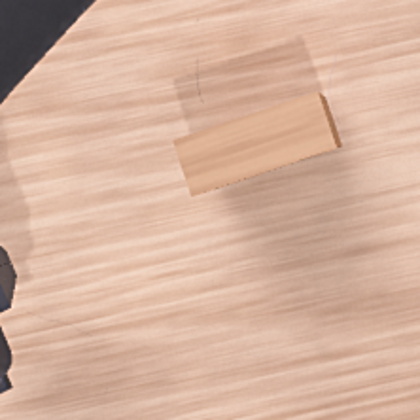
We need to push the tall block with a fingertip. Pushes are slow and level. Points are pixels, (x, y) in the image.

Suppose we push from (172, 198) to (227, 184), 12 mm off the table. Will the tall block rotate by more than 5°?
Yes

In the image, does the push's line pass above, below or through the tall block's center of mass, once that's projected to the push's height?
Below it

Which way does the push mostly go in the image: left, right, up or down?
right
